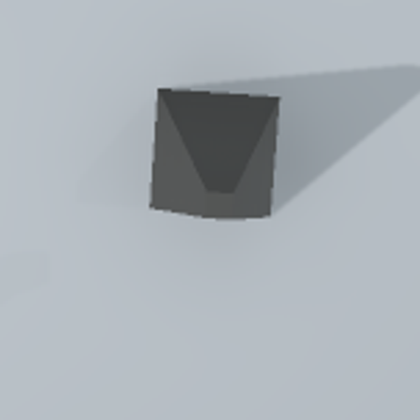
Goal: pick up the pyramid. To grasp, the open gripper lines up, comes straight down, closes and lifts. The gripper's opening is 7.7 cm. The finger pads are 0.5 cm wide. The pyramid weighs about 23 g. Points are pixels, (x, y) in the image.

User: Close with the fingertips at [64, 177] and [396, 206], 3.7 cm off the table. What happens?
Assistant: It's held firmly, and lifts cleanly.
